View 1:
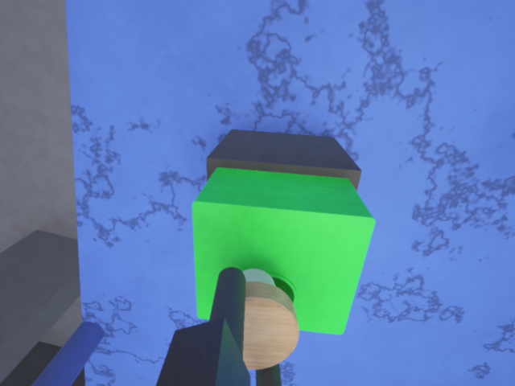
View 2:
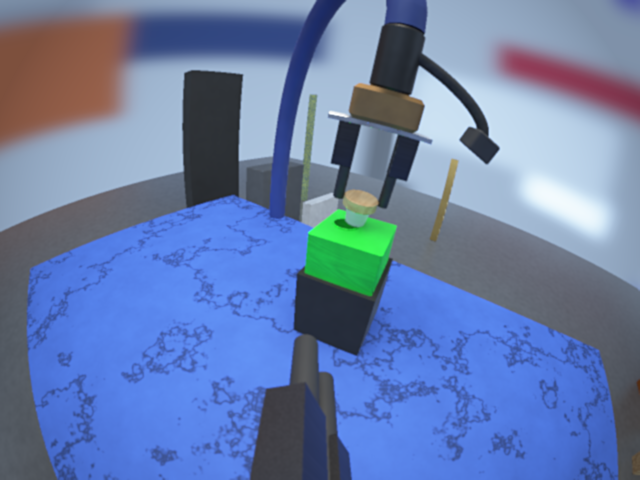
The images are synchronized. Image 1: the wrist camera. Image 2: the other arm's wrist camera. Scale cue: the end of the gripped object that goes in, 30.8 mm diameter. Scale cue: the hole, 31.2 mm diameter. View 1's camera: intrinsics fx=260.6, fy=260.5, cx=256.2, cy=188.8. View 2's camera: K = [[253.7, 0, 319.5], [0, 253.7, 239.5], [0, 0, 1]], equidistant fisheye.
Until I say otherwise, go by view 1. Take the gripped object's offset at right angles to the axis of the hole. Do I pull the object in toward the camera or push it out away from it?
Push it out away from the camera, 8.3 mm.
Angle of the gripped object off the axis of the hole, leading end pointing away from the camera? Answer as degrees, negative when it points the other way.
+7.1
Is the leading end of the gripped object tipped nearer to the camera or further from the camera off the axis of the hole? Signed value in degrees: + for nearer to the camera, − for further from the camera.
-7.1
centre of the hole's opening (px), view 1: (268, 296)
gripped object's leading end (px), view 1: (253, 286)
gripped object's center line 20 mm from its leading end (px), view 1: (253, 311)
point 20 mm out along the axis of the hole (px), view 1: (267, 324)
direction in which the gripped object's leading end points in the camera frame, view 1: [-0.01, -0.30, 0.95]
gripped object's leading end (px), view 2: (354, 221)
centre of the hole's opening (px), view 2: (346, 223)
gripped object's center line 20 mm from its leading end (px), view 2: (358, 208)
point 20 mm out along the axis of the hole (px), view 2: (348, 209)
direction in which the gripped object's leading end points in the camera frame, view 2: [-0.17, 0.80, 0.57]
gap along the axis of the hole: 0.21 cm
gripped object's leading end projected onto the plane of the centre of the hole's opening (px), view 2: (354, 222)
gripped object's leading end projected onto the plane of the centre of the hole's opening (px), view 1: (253, 284)
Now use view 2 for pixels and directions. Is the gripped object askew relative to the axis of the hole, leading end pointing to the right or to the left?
left
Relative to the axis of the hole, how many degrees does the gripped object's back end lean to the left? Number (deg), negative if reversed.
-5.4
